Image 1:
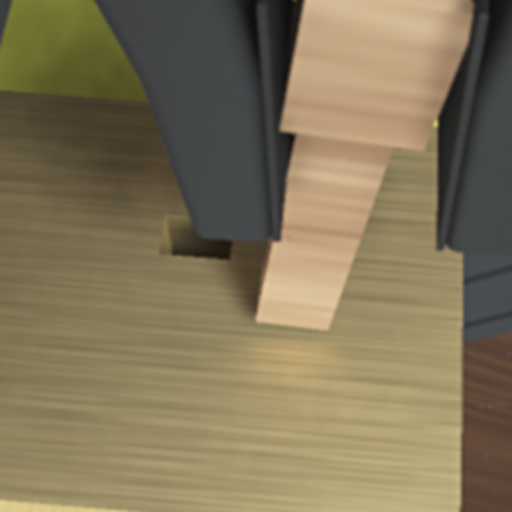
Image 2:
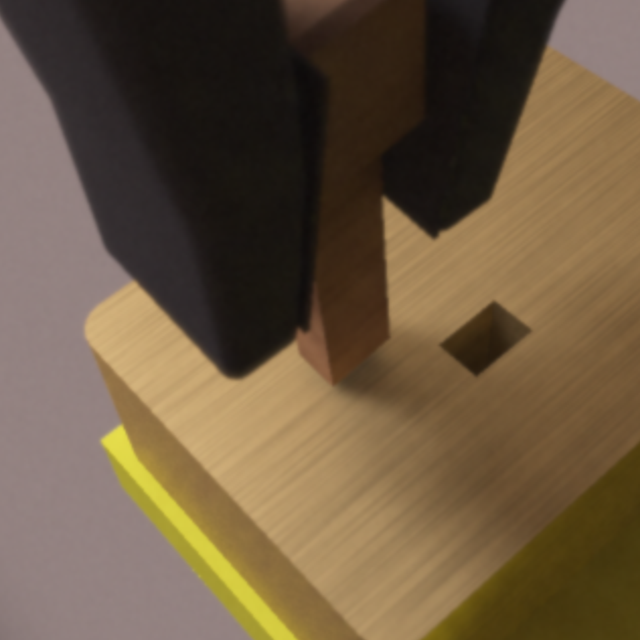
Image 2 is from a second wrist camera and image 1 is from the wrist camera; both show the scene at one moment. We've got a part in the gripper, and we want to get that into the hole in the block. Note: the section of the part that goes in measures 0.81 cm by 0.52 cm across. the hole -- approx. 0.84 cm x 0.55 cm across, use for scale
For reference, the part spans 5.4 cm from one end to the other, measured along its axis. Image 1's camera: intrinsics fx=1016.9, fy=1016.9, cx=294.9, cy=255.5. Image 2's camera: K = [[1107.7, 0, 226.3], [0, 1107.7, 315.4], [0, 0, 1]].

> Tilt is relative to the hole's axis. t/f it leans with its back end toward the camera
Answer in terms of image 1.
false
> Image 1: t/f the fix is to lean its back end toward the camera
true
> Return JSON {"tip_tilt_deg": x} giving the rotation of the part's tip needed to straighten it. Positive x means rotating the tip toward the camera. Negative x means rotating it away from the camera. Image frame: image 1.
{"tip_tilt_deg": -4}
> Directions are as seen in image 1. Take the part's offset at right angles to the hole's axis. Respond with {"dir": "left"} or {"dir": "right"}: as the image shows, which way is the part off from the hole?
{"dir": "right"}
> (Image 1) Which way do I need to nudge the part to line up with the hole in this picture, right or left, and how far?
Left, 10.7 mm
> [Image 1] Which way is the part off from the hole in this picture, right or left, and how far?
Right, 10.7 mm
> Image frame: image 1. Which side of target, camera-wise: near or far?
Near.
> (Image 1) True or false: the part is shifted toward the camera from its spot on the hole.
True
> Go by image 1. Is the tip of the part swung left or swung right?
It's swung left.
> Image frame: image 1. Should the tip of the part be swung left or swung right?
It should be swung right.
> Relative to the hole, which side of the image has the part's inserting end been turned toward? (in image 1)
Left
